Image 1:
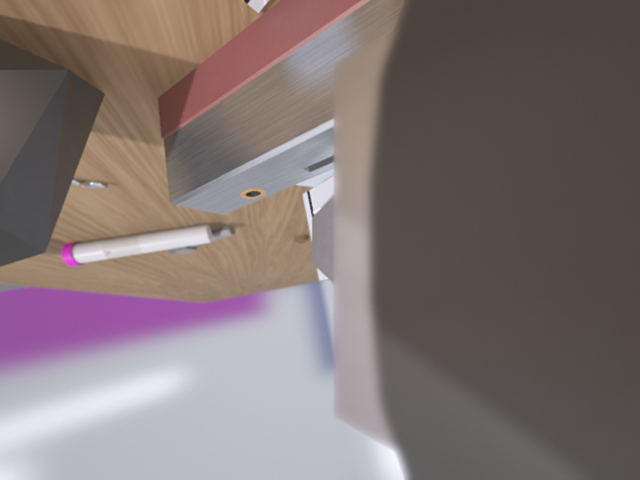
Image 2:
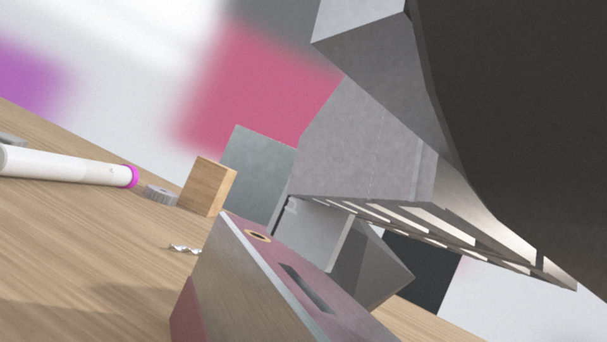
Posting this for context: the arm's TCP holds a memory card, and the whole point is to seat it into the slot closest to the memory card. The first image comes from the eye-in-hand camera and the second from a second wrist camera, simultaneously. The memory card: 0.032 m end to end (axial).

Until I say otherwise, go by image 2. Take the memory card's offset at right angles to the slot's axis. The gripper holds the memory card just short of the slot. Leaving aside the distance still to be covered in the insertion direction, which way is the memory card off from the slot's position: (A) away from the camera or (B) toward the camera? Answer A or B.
A
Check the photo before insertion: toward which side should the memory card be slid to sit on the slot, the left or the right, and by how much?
The right, 5.4 mm
